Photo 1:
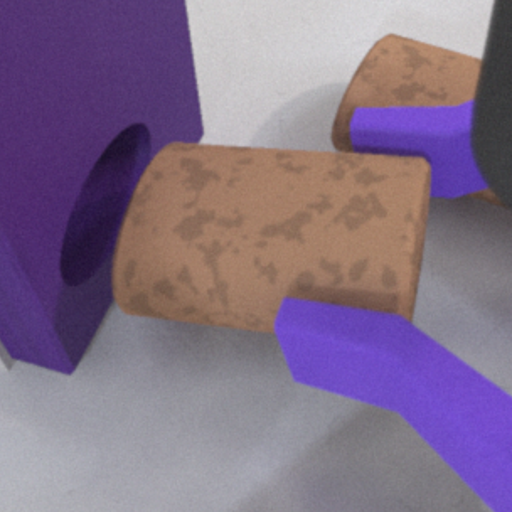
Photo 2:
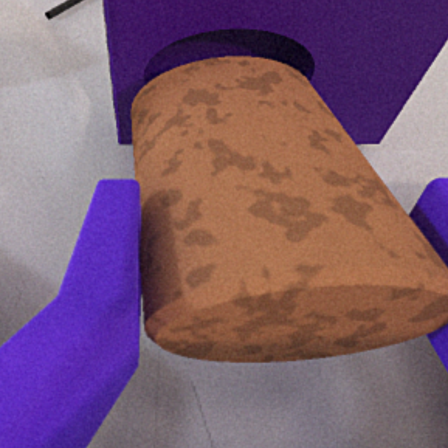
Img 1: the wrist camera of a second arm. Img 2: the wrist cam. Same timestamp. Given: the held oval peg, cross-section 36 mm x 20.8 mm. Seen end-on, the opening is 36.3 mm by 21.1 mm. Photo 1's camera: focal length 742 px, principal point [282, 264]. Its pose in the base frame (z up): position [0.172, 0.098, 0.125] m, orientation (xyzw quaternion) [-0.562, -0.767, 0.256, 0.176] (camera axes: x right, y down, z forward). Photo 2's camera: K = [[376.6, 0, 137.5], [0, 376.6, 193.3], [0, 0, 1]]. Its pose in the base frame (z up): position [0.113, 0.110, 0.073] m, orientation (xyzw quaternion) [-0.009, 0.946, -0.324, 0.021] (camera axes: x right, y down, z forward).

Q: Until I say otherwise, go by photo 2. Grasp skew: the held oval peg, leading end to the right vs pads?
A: no
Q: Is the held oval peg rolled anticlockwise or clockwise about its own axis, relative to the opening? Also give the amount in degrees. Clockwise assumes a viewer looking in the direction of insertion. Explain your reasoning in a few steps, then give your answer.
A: Across its leading end, its midline runs from [138, 108] to [301, 98]
Matched to the opening, that would run from [138, 108] to [301, 99]
So it's rolled about 0°
Final answer: 0 degrees
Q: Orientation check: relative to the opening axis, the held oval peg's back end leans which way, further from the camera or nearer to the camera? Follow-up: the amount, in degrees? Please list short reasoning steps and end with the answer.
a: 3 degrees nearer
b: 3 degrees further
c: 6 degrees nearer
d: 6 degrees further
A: If it were straight, the held oval peg would be seen about 40° from end-on
It's seen about 34° from end-on
Its back end leans 40 - 34 = 6° nearer to the camera, so its leading end points further from the camera
Final answer: c
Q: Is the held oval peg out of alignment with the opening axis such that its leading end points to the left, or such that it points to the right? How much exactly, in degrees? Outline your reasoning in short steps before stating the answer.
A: Leading end at [219, 103]
30 mm back along its center line: [261, 214]
If it were straight, that would be at [240, 230]
The difference has a component of 23.4 px to the right
At about 6.98 px/mm, that's 23.4 / 6.98 = 3.4 mm
Its back end leans asin(3.4 / 30) = 7° that way, so its leading end points to the left
Final answer: 7 degrees left
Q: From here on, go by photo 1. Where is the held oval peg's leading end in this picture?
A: [149, 224]
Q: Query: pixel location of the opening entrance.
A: [109, 201]
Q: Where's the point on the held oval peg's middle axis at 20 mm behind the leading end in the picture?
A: [257, 234]
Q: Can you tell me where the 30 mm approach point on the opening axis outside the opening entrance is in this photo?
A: [266, 239]
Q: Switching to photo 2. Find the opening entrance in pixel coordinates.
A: [227, 75]
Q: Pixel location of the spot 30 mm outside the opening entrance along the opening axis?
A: [248, 183]
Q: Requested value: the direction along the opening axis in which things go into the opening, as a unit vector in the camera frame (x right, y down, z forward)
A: [0.03, -0.79, 0.61]
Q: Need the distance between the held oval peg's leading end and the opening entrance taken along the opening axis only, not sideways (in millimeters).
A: 9.0
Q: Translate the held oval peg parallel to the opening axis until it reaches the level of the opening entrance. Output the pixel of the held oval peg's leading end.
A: [215, 76]
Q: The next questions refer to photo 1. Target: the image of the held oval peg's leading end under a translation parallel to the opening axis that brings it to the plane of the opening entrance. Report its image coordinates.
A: [103, 212]
